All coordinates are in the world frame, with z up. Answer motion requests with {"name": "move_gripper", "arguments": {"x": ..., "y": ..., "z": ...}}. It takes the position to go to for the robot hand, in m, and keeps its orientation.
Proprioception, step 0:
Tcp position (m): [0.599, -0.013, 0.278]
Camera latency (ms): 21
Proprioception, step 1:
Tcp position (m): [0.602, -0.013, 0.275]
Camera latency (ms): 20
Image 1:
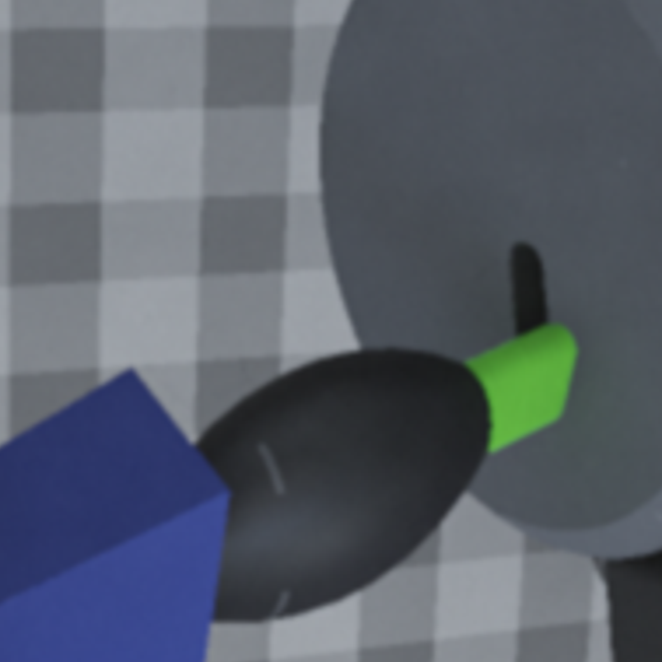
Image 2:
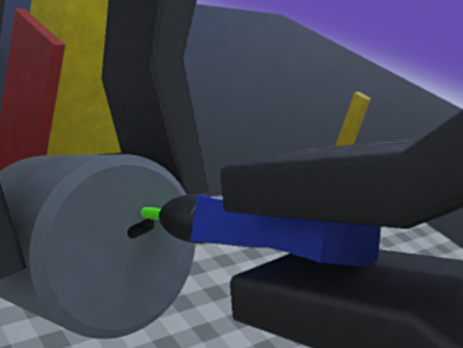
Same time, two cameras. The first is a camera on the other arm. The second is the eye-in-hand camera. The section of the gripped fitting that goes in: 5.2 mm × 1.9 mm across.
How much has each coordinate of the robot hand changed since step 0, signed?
[0.003, 0.000, -0.003]
